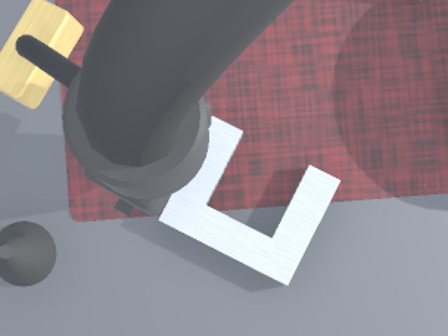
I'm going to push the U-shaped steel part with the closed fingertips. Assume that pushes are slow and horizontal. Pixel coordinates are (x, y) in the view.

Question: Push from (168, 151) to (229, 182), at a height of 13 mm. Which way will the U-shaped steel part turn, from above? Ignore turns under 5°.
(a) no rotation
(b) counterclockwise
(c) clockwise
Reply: c
